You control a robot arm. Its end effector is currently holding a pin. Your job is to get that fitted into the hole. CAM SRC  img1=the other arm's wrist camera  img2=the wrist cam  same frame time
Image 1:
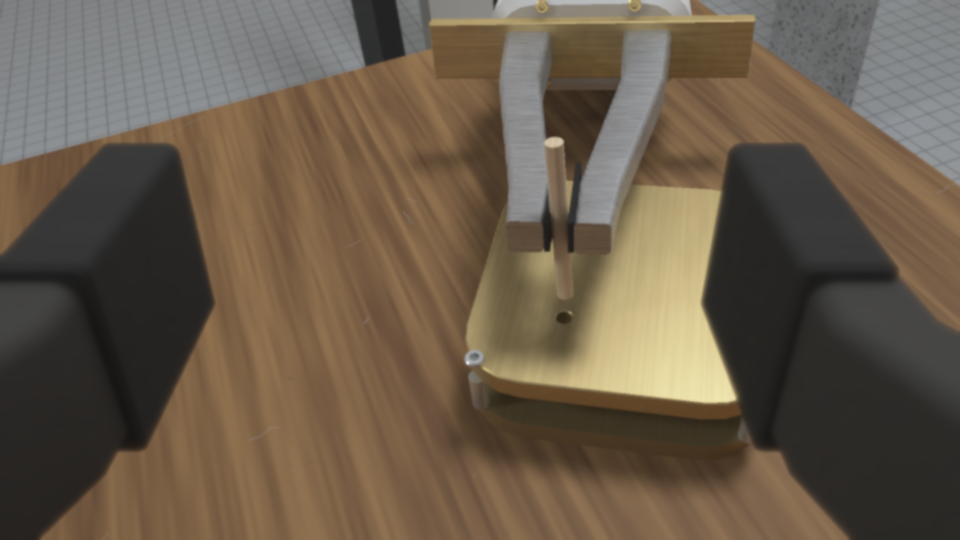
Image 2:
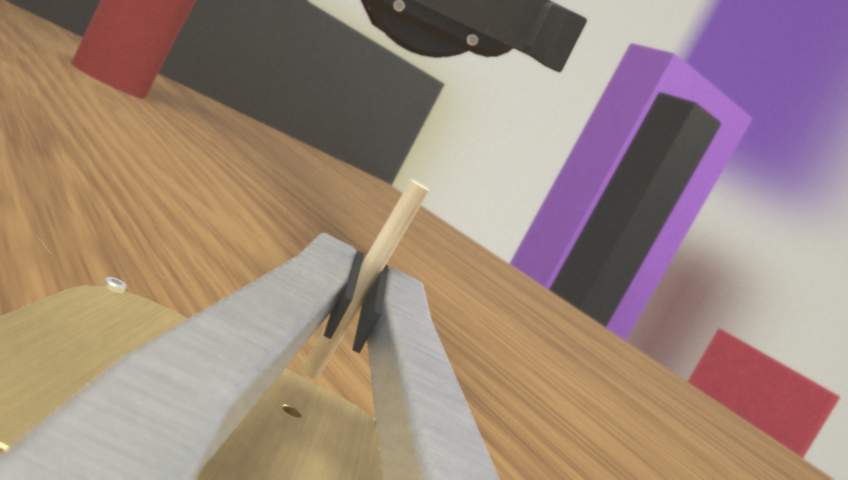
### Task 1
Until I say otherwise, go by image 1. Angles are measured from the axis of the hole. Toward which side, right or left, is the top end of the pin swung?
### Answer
left

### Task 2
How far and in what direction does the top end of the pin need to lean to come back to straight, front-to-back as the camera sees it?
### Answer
3.5° toward the camera

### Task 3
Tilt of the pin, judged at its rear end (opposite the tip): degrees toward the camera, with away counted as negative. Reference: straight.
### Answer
-3.5°

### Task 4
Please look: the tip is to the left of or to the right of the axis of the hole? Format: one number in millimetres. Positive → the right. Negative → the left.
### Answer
0.5
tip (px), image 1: (565, 294)
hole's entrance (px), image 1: (564, 317)
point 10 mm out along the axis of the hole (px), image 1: (563, 292)
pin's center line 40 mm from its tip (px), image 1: (556, 173)
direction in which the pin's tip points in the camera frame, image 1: [0.12, 0.76, 0.64]
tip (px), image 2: (309, 372)
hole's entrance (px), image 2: (292, 411)
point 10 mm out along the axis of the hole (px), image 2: (312, 372)
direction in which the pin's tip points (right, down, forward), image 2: [-0.51, 0.85, 0.16]
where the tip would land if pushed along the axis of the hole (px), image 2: (290, 409)
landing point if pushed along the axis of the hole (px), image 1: (566, 317)

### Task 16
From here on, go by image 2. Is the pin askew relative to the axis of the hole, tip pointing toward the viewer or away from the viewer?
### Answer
away

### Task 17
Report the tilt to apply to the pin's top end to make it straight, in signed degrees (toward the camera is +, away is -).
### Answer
-3.1°
